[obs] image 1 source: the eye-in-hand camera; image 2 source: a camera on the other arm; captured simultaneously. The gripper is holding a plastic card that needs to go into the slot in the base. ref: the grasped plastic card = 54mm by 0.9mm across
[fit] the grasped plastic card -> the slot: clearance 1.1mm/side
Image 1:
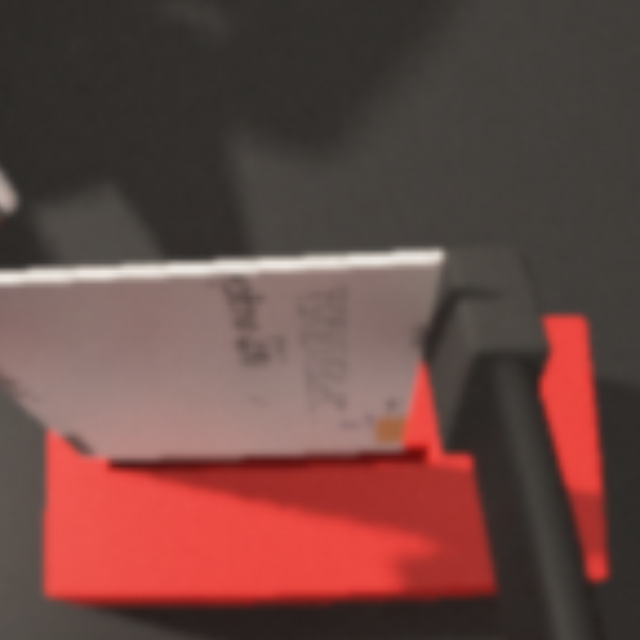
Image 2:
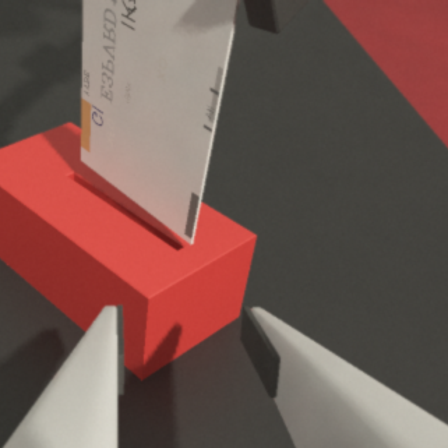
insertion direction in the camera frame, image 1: [0.06, 0.35, 0.94]
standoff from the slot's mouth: 6.0 mm
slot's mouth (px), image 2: [121, 208]
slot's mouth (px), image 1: [271, 458]
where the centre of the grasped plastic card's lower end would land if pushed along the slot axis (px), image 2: [132, 215]
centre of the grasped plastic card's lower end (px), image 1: [240, 453]
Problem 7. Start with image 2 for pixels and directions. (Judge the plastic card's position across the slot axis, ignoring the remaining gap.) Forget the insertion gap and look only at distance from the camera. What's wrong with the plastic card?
Too close to the camera.
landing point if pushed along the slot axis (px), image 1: [240, 459]
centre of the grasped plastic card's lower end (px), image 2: [133, 199]
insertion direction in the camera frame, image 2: [-0.01, 0.70, 0.71]
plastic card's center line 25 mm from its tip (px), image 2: [139, 132]
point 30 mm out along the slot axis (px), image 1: [275, 424]
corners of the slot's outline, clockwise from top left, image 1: [109, 452], [431, 444], [432, 461], [109, 469]
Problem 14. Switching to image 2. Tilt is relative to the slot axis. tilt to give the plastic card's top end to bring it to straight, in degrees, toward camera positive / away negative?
-5°
